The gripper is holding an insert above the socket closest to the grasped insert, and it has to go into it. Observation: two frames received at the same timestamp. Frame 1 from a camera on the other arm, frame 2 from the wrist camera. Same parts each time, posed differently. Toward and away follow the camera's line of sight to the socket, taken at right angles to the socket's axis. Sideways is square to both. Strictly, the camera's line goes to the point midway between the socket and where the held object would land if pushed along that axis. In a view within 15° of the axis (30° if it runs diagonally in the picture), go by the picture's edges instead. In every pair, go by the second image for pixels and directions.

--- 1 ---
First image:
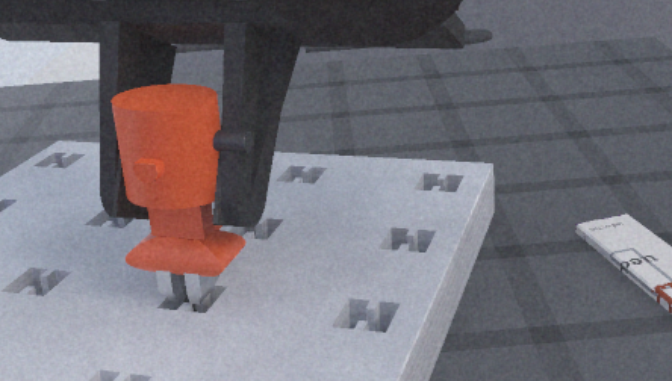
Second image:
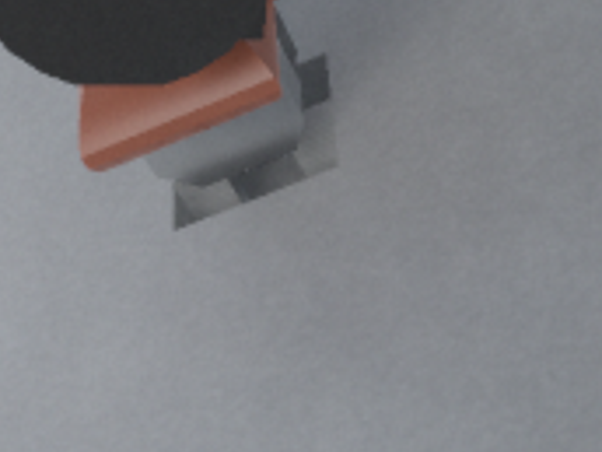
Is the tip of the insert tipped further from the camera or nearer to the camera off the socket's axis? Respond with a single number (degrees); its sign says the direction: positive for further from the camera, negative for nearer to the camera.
0

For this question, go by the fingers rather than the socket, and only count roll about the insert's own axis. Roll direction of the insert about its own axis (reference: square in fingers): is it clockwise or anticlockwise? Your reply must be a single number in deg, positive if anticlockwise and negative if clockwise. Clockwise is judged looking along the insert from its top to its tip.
0

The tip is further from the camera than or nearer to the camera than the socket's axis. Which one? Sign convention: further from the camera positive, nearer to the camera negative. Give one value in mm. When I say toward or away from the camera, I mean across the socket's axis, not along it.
0.0

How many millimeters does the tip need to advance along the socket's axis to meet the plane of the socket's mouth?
0.5 mm

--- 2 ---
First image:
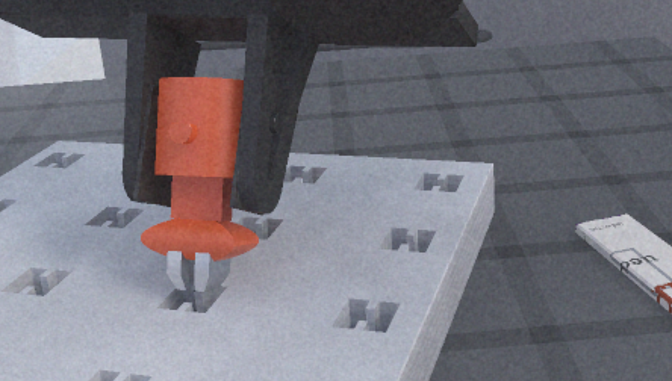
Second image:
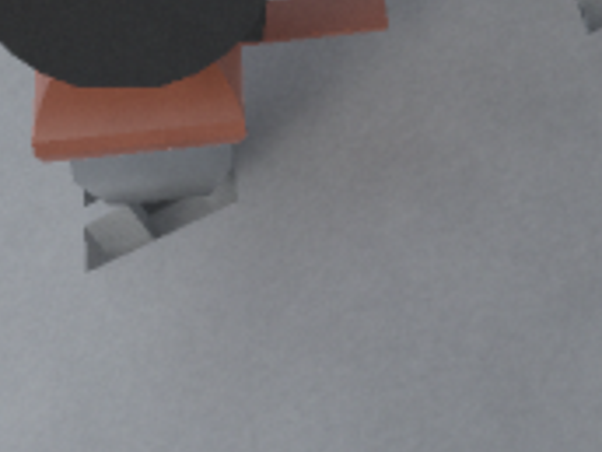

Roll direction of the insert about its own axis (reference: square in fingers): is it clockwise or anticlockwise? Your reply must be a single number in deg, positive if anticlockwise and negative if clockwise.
0

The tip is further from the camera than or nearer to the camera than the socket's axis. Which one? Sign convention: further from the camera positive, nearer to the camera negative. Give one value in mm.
-1.4

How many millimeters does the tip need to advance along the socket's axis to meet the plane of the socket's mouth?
1.6 mm

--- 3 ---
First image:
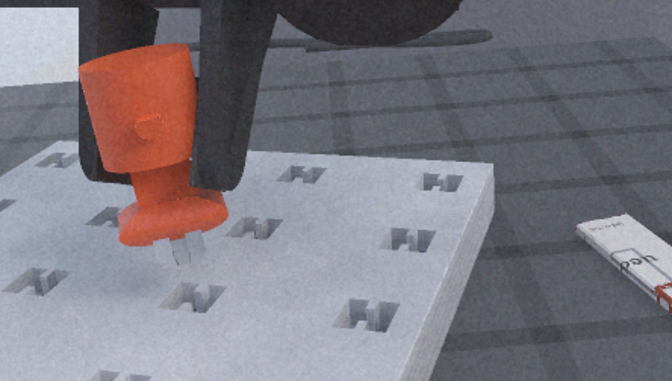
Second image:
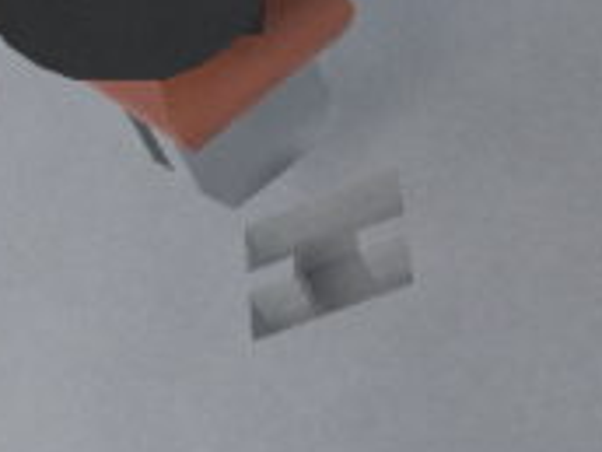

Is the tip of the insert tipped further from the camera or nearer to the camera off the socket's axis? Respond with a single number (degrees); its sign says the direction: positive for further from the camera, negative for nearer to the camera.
-6

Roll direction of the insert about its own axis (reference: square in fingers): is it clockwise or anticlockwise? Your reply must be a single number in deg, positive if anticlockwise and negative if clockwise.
31

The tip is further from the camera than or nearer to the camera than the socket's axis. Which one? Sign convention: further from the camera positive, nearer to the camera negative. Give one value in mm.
0.5

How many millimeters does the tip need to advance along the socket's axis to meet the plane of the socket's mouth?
10.1 mm
